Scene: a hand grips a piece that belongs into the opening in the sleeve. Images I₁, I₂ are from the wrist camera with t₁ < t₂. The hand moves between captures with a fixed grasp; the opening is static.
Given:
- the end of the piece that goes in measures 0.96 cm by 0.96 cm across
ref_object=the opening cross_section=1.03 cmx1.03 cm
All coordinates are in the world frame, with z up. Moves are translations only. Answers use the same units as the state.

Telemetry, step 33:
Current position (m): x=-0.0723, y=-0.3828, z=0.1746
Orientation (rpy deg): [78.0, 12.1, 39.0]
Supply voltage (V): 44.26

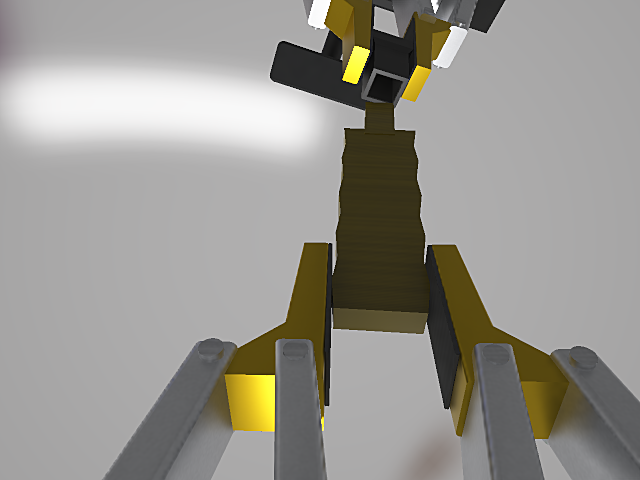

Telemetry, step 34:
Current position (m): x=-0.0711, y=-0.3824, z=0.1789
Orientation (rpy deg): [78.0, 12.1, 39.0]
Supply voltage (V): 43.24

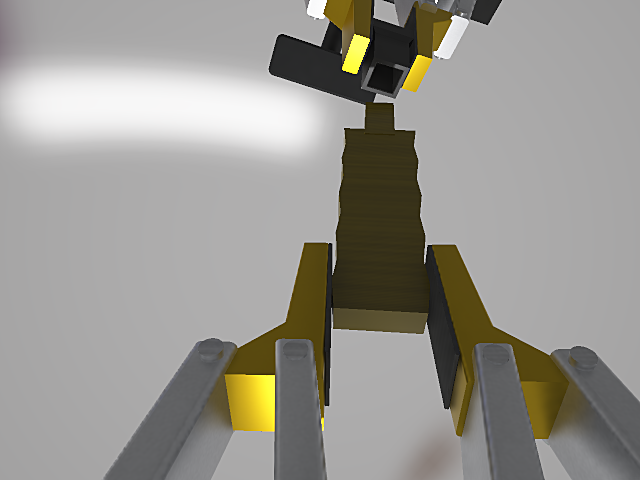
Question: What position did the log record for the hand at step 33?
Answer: x=-0.0723, y=-0.3828, z=0.1746

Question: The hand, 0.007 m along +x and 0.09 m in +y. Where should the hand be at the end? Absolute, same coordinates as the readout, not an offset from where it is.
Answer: x=-0.0641, y=-0.2924, z=0.1789
